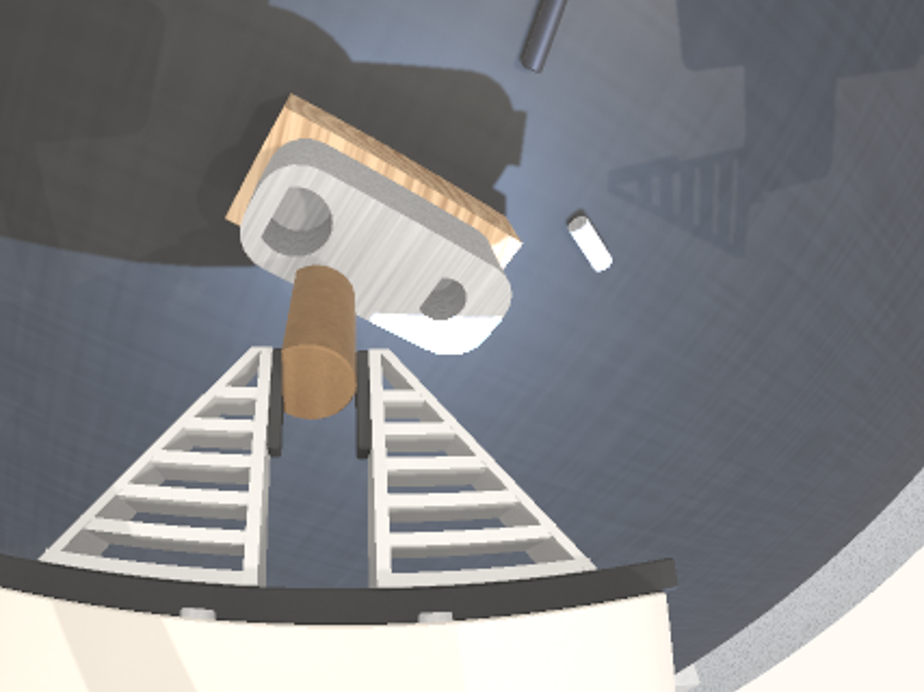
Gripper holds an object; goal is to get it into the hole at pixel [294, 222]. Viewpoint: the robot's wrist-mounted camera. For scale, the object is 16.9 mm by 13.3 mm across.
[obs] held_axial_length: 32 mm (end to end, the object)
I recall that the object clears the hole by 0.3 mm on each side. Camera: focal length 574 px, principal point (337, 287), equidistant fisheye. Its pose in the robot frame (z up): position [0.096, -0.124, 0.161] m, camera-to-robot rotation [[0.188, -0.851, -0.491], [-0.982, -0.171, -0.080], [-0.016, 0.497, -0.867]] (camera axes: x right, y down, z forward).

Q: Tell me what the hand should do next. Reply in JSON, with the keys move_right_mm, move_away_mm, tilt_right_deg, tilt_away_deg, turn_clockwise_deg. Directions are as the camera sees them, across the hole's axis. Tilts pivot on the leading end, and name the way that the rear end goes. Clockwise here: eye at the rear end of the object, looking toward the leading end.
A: {"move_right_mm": -7.6, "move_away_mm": -13.7, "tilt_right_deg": 0, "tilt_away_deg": 2, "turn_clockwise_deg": 28}
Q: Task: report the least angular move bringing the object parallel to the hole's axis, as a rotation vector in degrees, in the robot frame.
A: [1, -2, 0]
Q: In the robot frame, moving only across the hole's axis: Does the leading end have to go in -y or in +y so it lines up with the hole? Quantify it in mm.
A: +y, 8 mm
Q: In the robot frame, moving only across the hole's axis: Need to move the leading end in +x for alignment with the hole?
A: yes
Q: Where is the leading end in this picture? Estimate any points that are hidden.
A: (317, 297)
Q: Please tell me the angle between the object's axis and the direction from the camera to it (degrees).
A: 29 degrees
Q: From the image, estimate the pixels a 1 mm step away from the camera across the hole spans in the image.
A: 4.0
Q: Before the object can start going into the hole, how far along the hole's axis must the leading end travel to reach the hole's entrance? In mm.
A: 9 mm
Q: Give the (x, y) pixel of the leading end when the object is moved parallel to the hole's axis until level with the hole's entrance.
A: (319, 279)
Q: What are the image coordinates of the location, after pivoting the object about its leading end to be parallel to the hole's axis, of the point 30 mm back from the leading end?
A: (310, 382)
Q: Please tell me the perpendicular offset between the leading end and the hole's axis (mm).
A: 16 mm
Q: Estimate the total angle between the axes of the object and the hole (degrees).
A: 2 degrees
